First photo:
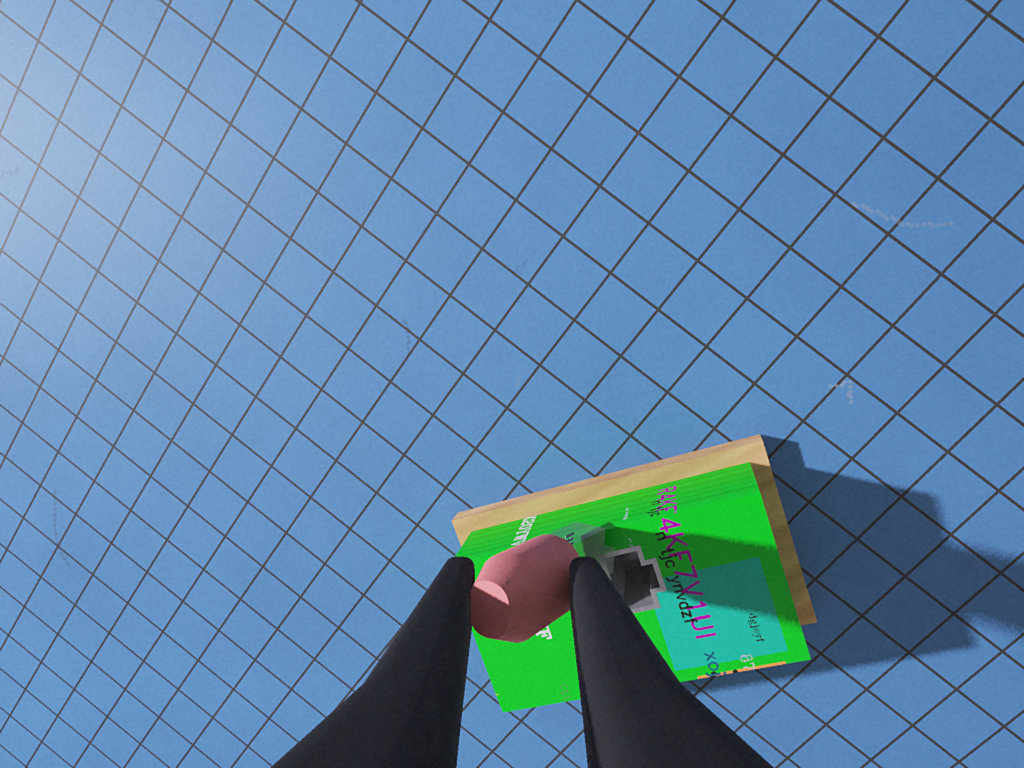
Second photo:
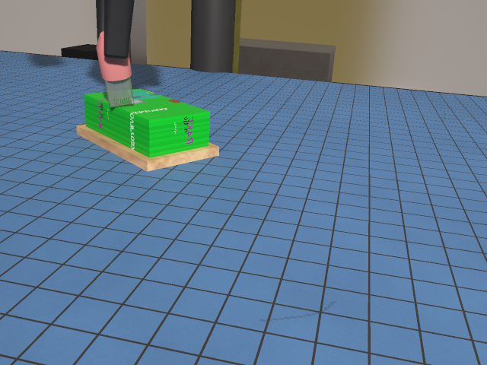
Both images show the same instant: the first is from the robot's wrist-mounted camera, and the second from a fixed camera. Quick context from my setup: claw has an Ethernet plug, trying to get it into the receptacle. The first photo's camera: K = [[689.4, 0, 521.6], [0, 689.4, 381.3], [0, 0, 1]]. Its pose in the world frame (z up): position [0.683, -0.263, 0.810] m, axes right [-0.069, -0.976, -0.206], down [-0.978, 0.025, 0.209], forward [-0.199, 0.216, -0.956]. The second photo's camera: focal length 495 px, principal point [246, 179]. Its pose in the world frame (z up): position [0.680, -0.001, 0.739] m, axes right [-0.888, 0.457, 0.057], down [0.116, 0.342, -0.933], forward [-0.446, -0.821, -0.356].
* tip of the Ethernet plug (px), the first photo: [588, 553]
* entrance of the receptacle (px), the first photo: [629, 581]
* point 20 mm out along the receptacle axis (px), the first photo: [622, 637]
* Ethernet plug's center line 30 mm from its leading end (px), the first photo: [509, 597]
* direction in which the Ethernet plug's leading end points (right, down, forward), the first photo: [0.51, -0.02, 0.86]
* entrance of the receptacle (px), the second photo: [130, 102]
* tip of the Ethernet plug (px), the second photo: [121, 102]
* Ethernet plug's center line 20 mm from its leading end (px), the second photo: [115, 66]
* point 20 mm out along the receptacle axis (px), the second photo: [129, 63]
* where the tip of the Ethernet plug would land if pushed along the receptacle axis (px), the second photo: [121, 106]
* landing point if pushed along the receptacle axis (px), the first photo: [589, 548]

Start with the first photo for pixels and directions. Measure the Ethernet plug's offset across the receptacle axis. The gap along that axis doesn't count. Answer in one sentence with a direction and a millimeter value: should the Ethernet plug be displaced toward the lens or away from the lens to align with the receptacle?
It should be displaced 5.0 mm away from the lens.

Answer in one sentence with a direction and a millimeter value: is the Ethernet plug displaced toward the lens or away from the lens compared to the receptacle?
It is displaced 5.0 mm toward the lens.

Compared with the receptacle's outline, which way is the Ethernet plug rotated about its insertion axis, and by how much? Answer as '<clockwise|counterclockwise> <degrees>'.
clockwise 20

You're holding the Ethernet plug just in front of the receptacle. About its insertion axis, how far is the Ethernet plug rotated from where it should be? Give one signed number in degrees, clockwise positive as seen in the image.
+20°

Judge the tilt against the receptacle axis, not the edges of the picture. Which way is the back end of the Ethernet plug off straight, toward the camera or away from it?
Toward the camera, by 7°.

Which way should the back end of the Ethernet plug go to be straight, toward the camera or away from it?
Away from the camera, by 7°.

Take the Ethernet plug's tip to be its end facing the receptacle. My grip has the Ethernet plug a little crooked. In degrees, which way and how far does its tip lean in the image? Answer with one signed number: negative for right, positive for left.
-20°

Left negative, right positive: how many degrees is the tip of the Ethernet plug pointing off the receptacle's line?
20°
